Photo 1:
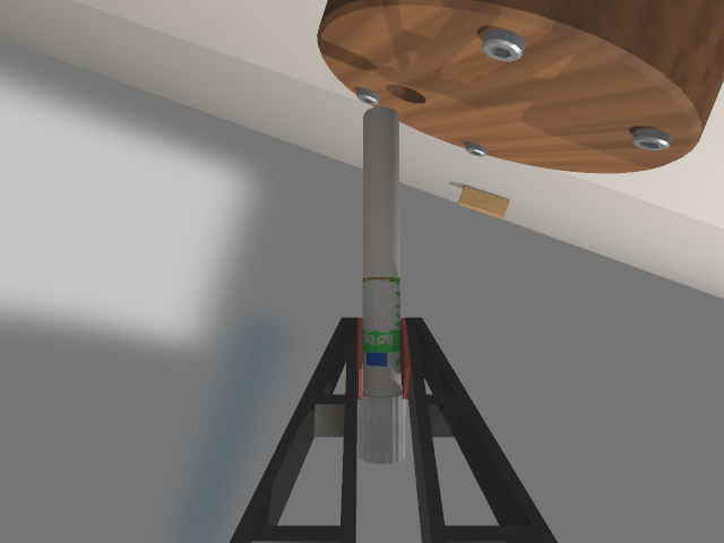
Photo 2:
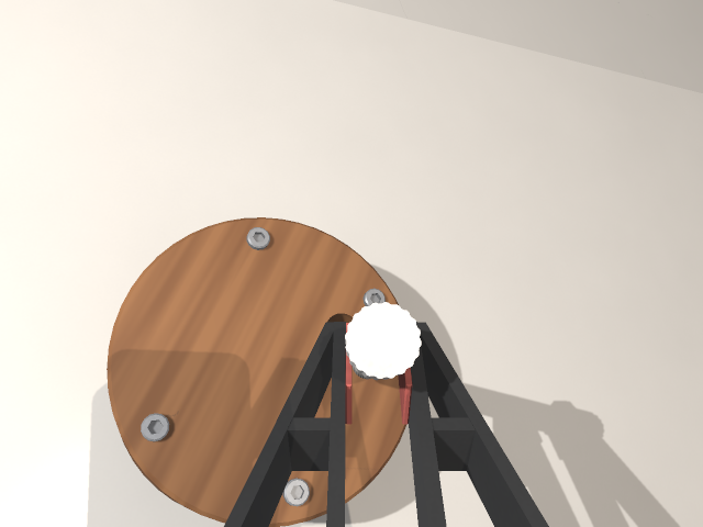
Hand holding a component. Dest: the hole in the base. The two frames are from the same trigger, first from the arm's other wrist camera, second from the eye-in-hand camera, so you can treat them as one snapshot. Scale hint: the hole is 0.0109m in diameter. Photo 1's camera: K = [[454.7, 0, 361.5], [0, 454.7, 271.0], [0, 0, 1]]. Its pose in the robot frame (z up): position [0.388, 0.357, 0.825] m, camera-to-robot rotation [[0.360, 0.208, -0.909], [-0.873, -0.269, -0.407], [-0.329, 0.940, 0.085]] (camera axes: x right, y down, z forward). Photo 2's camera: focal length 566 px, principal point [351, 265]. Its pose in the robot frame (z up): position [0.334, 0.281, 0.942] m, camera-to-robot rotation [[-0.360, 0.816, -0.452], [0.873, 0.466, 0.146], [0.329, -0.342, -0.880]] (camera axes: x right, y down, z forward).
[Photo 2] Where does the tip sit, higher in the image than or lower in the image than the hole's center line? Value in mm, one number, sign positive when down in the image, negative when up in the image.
11.0

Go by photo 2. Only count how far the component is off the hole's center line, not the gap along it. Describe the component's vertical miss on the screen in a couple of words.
Too far down

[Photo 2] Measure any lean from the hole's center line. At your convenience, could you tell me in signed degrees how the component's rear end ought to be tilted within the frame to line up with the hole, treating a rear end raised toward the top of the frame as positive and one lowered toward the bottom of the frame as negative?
+9°

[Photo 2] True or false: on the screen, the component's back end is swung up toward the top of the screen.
False

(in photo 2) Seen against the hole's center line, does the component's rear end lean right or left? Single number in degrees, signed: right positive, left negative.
-19

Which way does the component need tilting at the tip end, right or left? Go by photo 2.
Left
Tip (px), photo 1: [380, 113]
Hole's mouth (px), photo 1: [405, 94]
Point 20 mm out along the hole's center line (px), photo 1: [380, 168]
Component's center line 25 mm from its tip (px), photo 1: [381, 218]
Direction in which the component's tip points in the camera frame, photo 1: [0.00, -1.00, 0.07]
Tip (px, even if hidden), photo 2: [367, 363]
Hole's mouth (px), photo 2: [342, 331]
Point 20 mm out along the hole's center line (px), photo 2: [366, 313]
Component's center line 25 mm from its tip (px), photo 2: [370, 358]
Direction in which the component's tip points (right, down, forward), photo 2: [0.00, 0.21, 0.98]
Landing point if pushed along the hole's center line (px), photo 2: [355, 369]
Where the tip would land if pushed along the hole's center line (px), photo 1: [394, 74]
